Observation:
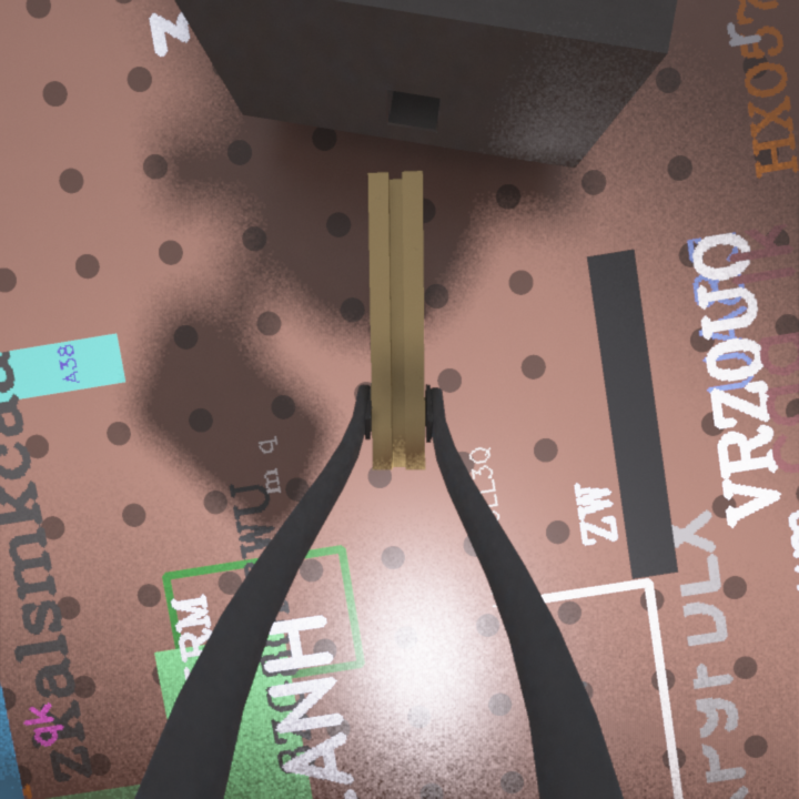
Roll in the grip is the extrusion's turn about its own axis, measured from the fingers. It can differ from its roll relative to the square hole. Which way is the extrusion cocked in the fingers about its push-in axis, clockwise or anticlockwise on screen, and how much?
anticlockwise, 3°

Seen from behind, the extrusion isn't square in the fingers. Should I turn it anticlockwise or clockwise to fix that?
clockwise

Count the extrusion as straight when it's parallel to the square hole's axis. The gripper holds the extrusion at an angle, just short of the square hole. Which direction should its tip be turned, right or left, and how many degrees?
Right, 10 degrees

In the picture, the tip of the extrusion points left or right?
left

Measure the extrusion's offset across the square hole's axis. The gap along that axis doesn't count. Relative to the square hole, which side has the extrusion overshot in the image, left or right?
Left

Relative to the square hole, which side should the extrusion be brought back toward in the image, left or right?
Right

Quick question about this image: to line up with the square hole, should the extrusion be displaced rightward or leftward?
It should be displaced rightward.

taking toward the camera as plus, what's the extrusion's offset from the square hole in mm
+9.2 mm

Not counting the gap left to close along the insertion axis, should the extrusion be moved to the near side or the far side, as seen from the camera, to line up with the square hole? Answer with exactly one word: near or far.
far

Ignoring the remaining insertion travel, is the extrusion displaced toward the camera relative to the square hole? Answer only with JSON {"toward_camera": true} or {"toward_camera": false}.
{"toward_camera": true}
